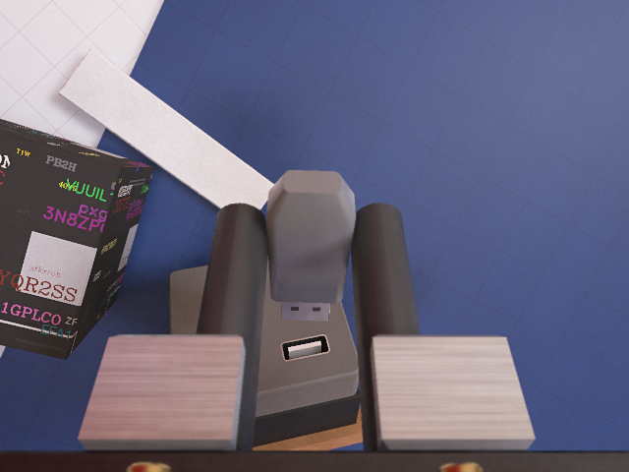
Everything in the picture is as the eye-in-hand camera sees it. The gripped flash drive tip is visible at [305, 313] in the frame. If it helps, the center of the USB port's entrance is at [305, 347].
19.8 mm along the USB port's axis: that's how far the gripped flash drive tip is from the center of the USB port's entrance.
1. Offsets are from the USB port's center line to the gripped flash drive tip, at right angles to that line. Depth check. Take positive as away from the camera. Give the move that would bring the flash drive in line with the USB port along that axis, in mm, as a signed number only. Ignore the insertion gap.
+0.7
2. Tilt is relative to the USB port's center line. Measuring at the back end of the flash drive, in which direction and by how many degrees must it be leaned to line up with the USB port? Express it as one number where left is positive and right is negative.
+3°
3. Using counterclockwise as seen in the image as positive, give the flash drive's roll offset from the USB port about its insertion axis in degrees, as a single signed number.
-13
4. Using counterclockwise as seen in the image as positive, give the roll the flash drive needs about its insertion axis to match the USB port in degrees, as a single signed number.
13
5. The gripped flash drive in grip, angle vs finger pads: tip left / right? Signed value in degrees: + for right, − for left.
-3
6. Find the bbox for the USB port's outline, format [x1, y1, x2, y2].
[281, 335, 329, 360]
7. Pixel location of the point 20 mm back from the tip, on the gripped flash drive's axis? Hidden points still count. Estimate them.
[307, 266]
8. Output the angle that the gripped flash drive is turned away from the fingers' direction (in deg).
90
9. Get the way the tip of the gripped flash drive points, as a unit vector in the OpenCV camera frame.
[-0.05, 0.65, 0.76]
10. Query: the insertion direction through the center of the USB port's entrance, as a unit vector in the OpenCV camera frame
[0.00, 0.65, 0.76]
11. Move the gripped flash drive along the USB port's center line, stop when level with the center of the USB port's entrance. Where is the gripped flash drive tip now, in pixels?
[306, 349]
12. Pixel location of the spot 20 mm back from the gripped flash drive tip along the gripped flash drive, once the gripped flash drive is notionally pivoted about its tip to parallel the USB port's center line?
[303, 265]
